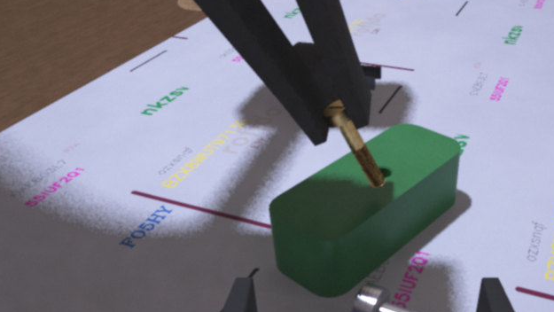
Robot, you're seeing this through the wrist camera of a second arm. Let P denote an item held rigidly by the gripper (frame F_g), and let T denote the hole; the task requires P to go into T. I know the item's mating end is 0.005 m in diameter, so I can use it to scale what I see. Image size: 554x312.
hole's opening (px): [381, 171]
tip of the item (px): [378, 183]
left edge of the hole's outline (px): [372, 171]
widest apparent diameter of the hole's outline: 19 px
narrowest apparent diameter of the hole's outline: 11 px
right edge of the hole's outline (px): [391, 171]
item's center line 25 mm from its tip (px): [343, 119]
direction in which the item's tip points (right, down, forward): [0.44, 0.73, 0.52]
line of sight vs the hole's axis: 56.8°
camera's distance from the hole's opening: 19.6 cm
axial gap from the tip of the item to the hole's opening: 4 mm
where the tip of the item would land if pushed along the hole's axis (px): [378, 194]
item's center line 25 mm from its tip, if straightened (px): [378, 112]
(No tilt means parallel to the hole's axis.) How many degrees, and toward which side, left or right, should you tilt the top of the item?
24.9 degrees, right
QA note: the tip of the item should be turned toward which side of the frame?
Left
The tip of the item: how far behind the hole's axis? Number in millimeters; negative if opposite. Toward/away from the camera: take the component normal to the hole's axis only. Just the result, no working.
-14
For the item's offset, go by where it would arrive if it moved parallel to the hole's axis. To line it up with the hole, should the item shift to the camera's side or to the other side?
the other side
